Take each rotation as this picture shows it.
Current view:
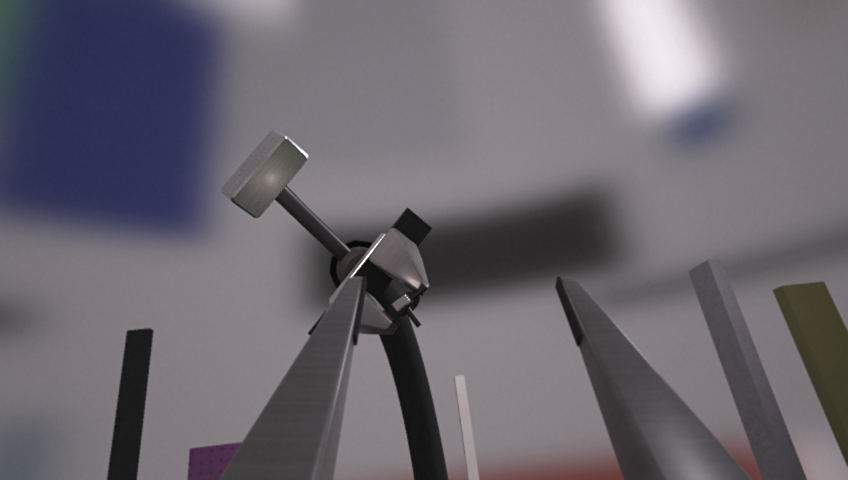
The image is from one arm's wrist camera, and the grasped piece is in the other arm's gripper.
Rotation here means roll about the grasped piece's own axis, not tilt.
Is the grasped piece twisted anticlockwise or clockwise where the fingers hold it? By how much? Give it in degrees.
Clockwise, 16 degrees
